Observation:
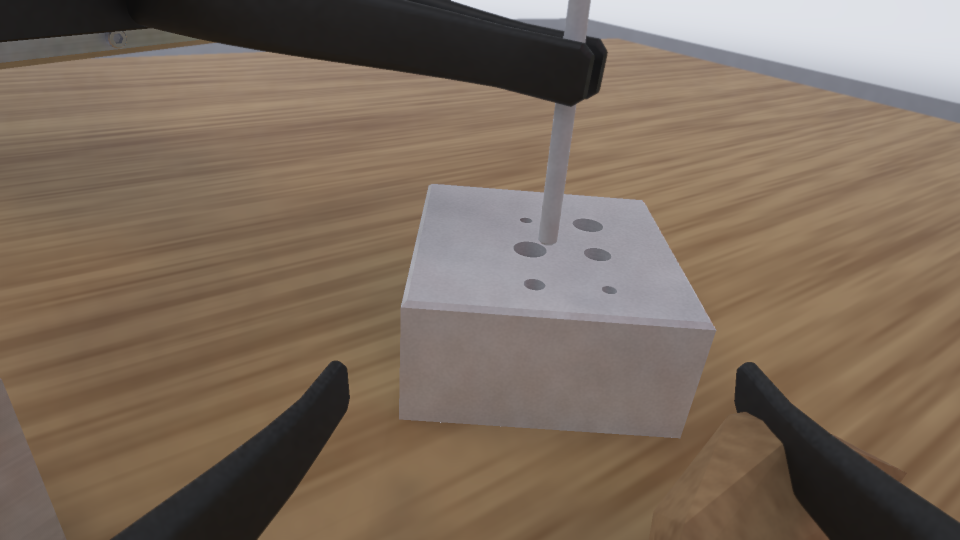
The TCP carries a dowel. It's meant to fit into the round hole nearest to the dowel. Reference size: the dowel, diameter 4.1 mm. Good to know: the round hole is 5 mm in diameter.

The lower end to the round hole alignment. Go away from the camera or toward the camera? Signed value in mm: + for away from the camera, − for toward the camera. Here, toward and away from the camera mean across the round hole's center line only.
3.9

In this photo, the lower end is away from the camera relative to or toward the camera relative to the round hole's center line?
toward

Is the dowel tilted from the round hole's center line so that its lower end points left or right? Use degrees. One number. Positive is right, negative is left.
1

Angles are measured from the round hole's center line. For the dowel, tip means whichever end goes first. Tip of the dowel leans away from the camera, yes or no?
No

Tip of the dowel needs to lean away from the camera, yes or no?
Yes
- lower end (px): (547, 243)
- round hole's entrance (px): (534, 284)
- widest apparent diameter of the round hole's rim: 22 px
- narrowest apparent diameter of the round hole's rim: 11 px
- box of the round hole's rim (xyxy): [523, 278, 545, 290]
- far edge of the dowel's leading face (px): (547, 240)
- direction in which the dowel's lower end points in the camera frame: [-0.08, 0.91, 0.42]
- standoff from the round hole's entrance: 12.9 mm
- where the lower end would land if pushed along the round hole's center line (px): (539, 294)
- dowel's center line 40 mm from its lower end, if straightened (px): (576, 47)
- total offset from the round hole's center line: 4.2 mm
